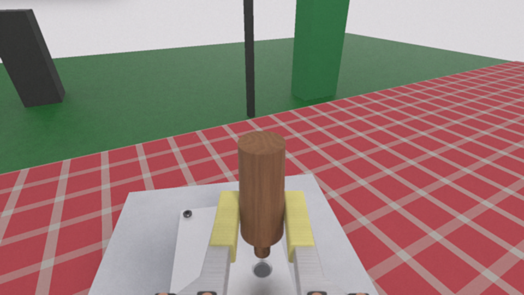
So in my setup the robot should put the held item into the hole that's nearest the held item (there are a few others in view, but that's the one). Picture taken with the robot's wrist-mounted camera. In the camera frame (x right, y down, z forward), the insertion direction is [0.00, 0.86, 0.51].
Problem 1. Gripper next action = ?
It's lined up and straight, so slide it straight in.

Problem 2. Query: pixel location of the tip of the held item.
(262, 251)

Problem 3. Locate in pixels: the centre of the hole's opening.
(262, 268)

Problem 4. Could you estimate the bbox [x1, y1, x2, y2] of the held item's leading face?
[254, 245, 270, 259]

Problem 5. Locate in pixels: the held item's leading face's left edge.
(254, 252)

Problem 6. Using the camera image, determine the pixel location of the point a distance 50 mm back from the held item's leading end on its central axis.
(261, 185)

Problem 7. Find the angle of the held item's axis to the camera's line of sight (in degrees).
37 deg

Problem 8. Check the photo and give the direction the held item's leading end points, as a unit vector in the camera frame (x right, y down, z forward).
[0.00, 0.86, 0.51]

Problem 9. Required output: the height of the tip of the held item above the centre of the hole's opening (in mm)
15.2 mm

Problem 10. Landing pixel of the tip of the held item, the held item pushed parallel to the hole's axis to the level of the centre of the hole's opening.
(262, 268)
